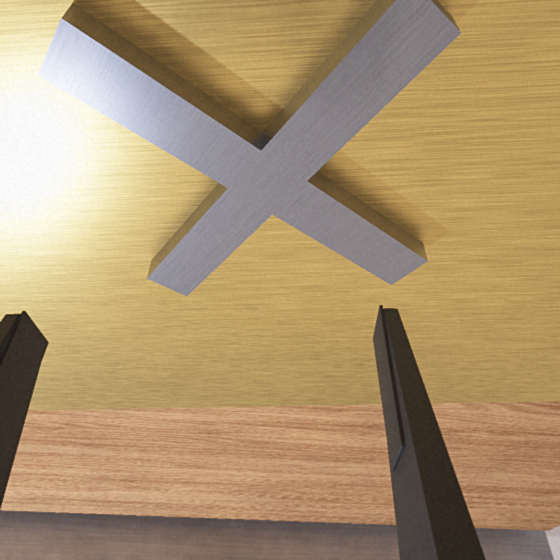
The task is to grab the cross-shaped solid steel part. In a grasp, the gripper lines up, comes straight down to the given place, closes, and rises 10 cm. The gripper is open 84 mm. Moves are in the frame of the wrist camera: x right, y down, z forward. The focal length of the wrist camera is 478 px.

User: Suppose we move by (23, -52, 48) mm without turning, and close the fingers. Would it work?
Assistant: Yes.

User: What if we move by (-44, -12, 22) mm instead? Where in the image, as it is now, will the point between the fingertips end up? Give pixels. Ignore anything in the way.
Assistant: (67, 275)

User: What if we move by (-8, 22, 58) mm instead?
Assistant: (208, 369)

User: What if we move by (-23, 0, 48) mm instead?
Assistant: (161, 311)

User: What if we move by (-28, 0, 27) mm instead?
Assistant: (125, 316)

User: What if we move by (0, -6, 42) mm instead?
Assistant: (224, 294)

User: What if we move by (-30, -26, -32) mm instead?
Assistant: (11, 195)

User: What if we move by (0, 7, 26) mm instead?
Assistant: (218, 341)

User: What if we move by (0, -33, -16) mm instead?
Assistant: (193, 178)
